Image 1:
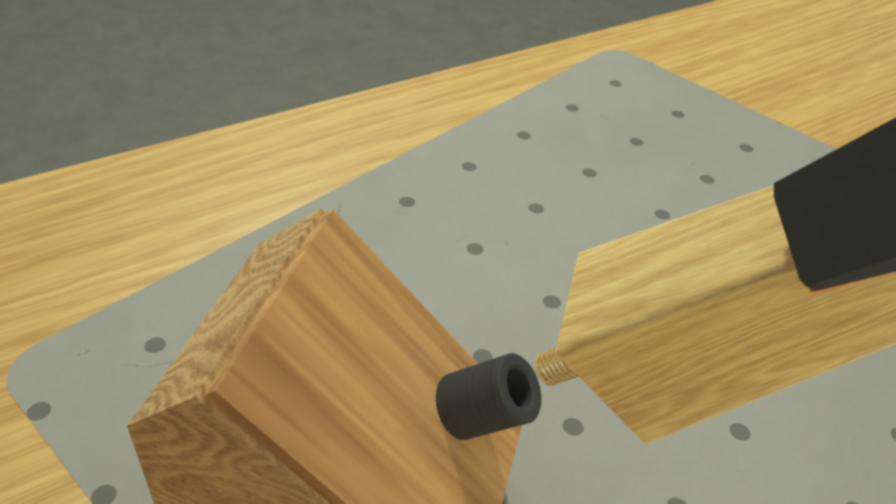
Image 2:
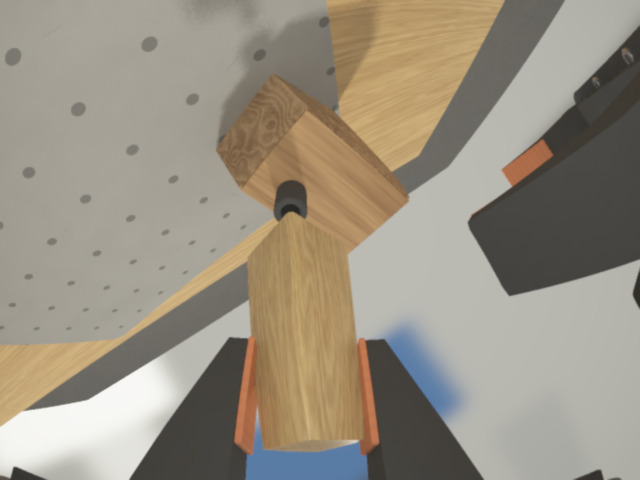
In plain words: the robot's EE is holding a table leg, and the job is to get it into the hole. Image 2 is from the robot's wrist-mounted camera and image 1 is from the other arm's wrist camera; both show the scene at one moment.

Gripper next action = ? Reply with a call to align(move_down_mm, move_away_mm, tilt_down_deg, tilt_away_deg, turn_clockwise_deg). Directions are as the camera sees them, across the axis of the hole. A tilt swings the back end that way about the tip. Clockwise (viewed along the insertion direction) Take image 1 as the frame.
align(1.7, 1.6, 3, 3, 0)
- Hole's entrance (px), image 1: (521, 387)
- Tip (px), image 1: (545, 369)
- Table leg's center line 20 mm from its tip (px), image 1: (645, 332)
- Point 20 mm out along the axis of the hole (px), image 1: (619, 357)
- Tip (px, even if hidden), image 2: (295, 226)
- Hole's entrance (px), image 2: (290, 213)
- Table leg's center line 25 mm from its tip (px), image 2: (298, 279)
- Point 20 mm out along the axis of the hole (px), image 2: (288, 247)
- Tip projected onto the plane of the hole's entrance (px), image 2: (295, 216)
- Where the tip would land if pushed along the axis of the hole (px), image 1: (513, 379)
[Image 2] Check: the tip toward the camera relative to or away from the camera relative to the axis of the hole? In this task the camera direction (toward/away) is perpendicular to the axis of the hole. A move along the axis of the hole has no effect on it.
Away
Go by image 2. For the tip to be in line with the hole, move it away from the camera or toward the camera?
Toward
